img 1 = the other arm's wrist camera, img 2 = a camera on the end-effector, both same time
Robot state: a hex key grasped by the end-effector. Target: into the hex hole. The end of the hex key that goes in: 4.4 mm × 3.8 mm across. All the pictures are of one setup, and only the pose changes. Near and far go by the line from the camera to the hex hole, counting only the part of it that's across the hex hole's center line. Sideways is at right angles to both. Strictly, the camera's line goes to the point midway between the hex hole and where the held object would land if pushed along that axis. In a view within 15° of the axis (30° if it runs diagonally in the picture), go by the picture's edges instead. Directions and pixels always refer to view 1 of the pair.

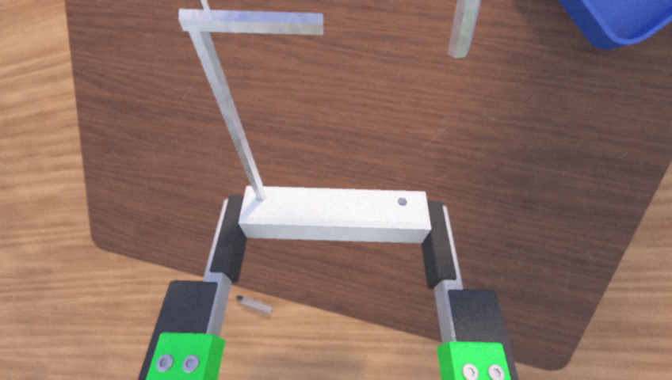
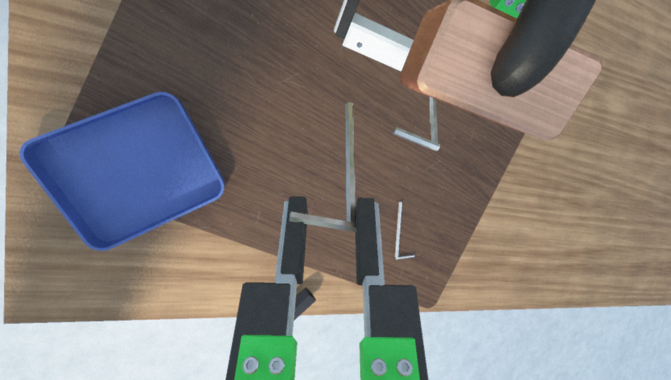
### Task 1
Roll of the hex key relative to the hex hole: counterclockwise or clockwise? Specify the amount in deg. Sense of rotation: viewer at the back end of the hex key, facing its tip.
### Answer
0.0°

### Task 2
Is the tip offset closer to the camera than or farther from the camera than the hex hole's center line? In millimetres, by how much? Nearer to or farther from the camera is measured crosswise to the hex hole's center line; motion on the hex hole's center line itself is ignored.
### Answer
Closer, 2 mm

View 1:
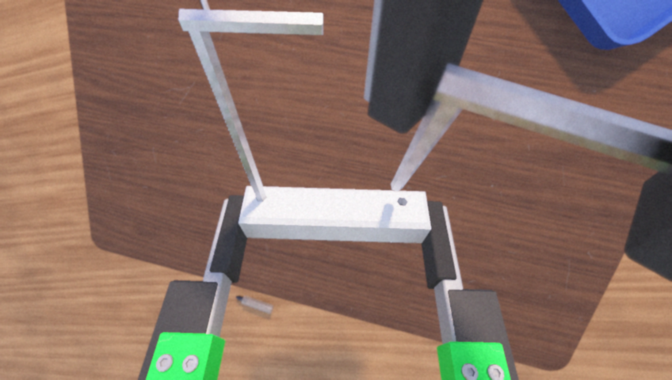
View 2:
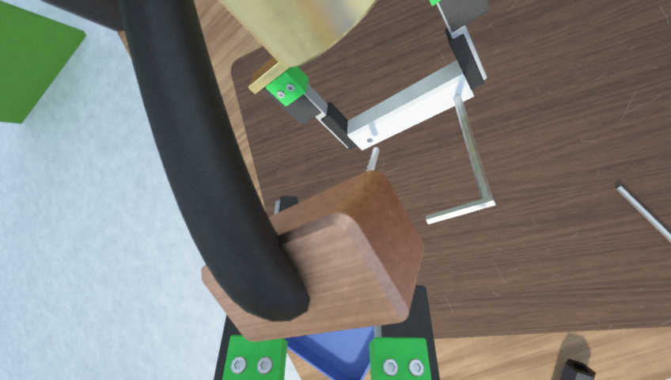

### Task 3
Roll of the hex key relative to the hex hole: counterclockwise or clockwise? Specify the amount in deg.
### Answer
Clockwise, 21.4°

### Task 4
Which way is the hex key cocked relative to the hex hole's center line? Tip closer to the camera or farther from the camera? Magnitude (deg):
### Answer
Farther, 24.7°

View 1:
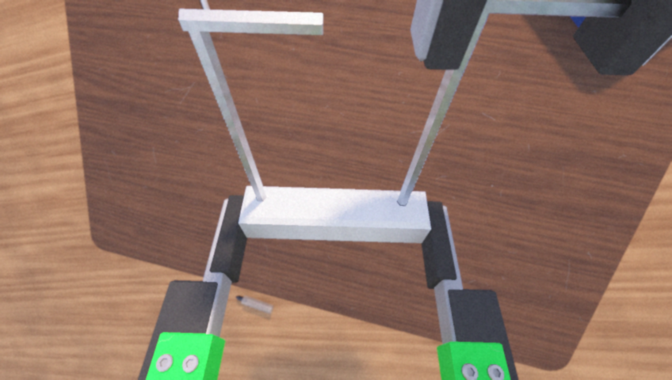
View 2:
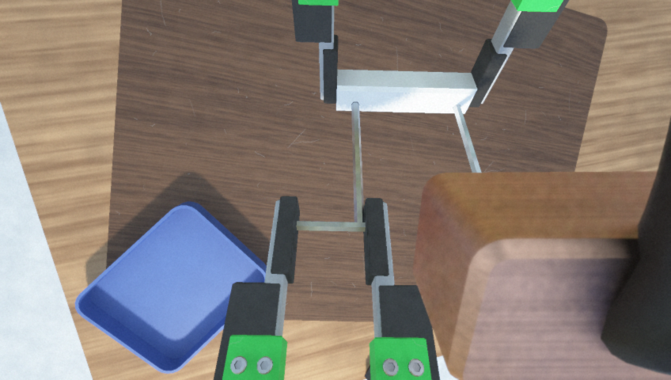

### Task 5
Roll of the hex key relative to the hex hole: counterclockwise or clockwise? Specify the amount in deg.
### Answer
0.0°

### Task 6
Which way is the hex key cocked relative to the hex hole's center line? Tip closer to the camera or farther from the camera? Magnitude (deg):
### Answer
0.0°

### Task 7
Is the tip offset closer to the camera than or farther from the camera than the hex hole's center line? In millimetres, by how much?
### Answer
0 mm
